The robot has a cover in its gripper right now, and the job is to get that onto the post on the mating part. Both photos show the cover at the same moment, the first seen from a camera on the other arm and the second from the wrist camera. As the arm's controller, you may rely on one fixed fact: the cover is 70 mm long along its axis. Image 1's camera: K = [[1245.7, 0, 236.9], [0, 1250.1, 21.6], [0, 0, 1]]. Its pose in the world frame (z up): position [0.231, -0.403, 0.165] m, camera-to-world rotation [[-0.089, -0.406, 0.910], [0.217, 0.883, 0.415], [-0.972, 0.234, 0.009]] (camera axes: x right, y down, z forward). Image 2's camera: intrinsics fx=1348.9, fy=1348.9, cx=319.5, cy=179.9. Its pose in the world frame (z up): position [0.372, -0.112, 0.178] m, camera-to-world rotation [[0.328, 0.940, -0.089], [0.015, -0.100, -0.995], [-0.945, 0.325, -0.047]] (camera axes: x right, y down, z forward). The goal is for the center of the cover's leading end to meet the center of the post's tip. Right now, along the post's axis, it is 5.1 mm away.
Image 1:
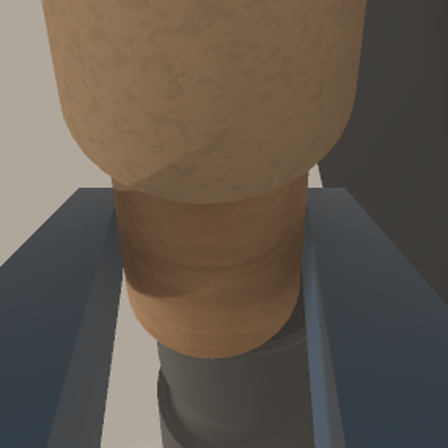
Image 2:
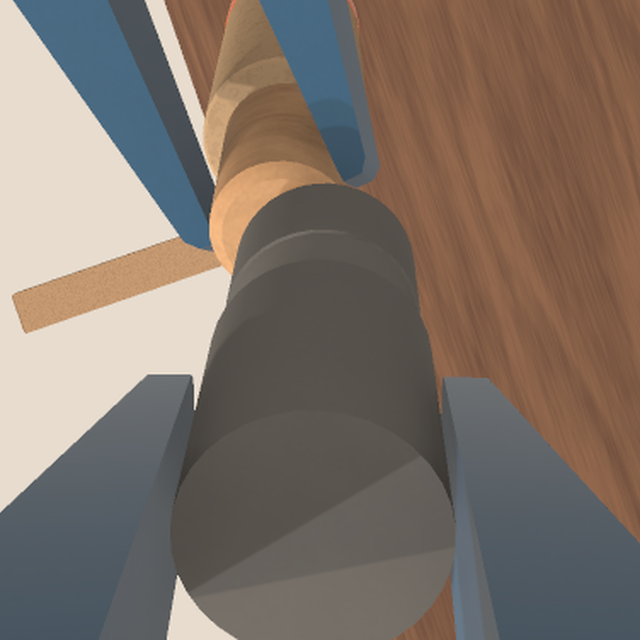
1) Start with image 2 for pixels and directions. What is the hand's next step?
Swing the cover's tail end 4° further from the camera, pivoting on its leading end. Shift the cover 6.4 mm to the left and 2.8 mm nearer to the camera. Then push it straight on.
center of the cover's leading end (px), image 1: [248, 266]
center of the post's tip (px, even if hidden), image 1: [213, 284]
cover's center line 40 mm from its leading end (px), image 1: [247, 411]
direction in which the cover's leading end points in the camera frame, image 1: [-0.01, -0.70, -0.72]
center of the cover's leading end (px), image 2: [325, 267]
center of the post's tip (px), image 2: [281, 234]
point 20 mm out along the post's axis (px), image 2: [278, 295]
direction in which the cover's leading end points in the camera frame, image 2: [0.02, -0.31, 0.95]
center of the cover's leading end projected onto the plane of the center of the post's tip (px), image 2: [324, 252]
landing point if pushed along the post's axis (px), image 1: [248, 246]

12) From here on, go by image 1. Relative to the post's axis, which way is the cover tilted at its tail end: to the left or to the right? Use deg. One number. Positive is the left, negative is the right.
0
